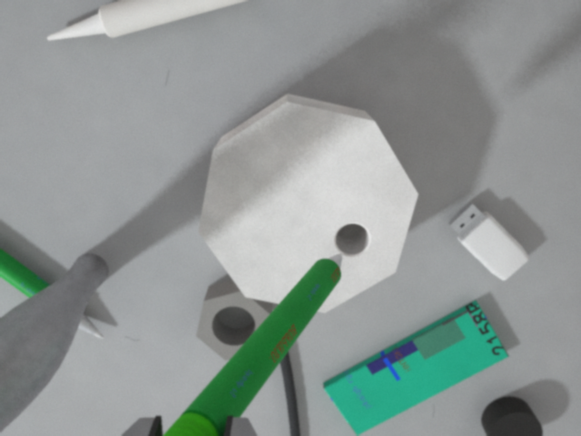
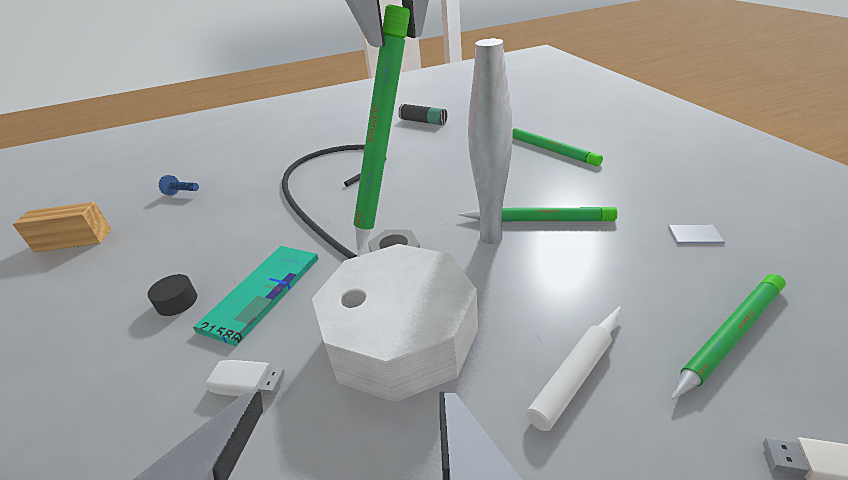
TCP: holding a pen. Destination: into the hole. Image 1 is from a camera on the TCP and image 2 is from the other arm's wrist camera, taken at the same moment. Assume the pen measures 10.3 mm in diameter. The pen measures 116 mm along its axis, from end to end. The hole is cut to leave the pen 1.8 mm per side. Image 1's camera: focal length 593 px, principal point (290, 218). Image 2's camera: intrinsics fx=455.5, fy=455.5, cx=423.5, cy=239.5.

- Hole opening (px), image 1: (352, 239)
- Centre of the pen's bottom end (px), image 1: (341, 254)
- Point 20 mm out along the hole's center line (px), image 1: (357, 257)
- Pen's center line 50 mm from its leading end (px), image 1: (292, 315)
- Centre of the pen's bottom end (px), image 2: (358, 256)
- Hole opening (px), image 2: (353, 297)
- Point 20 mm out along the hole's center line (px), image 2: (345, 270)
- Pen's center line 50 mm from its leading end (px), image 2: (373, 162)
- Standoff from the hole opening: 28.2 mm
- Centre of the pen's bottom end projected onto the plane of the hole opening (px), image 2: (367, 296)
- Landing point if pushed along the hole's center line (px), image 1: (336, 229)
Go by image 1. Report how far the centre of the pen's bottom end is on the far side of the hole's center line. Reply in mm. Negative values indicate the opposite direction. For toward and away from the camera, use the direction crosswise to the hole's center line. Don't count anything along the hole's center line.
-6.2
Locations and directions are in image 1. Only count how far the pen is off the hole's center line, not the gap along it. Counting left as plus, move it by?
-5.5 mm
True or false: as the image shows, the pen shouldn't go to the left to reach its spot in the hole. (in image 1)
True
